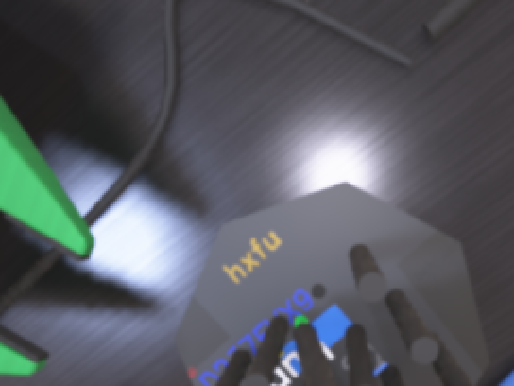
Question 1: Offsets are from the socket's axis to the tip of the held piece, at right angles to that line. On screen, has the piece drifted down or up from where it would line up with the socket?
Down
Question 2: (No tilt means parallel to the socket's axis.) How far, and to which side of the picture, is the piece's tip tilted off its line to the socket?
7° to the left
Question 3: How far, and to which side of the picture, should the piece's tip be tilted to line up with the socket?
7° to the right
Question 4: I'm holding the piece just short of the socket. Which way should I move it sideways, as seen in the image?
Right.
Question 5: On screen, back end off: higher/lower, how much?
Lower, 4°
